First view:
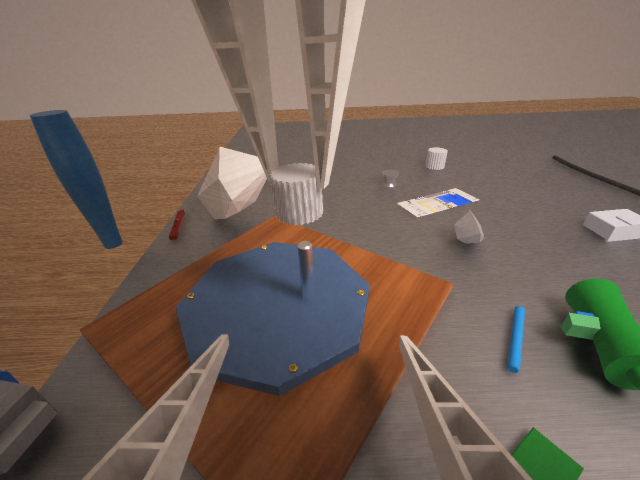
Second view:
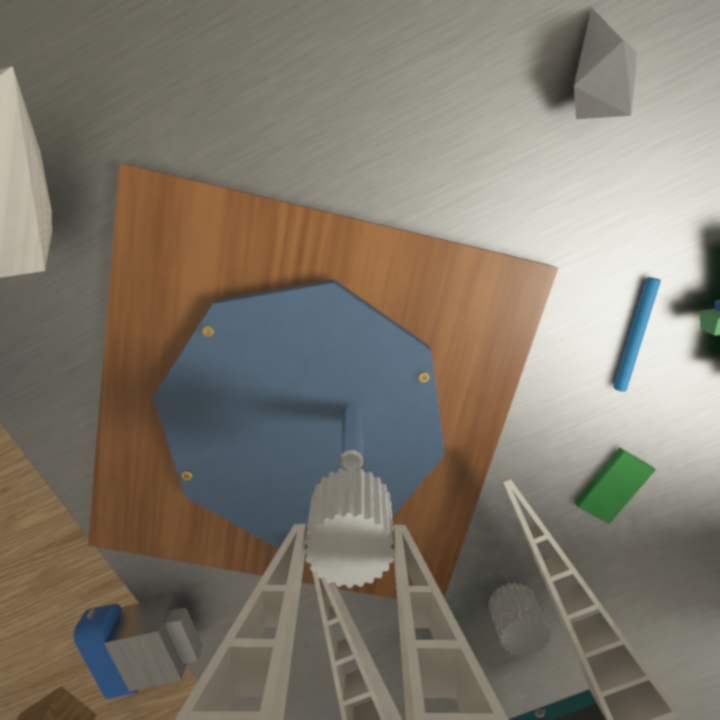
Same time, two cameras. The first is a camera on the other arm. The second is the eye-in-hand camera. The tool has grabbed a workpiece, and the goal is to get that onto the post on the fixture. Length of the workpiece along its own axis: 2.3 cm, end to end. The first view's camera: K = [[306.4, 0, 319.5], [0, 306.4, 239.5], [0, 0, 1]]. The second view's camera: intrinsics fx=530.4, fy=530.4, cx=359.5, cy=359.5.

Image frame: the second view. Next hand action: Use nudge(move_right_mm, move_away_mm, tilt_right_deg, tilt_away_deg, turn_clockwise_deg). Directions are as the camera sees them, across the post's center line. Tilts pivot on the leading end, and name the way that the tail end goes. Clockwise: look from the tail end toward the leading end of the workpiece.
nudge(0.2, -2.2, 1, -1, 0)
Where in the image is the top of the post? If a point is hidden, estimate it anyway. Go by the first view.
(304, 243)
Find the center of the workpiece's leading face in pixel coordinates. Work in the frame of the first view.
(299, 213)
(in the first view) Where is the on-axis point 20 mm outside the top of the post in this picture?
(302, 213)
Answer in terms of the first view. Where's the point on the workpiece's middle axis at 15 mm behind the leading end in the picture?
(297, 187)
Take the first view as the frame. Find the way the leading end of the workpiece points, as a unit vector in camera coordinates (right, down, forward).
[0.06, 0.82, 0.57]
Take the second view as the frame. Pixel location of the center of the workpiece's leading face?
(351, 501)
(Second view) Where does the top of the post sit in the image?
(351, 462)
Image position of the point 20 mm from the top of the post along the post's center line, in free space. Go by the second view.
(351, 493)
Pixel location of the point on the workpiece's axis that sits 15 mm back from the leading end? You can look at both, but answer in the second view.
(350, 532)
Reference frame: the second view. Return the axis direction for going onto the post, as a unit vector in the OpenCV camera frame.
[-0.02, -0.32, 0.95]
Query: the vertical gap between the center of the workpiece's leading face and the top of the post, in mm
21.3 mm
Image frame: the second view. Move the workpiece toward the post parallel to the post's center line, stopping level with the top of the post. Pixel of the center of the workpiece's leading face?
(350, 467)
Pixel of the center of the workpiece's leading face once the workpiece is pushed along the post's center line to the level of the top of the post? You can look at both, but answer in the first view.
(302, 245)
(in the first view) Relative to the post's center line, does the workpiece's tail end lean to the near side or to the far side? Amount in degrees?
Near side, 0.6°
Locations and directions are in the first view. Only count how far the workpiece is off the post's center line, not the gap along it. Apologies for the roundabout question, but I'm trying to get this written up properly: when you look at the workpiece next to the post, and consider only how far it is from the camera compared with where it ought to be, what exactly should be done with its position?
Move it farther from the camera
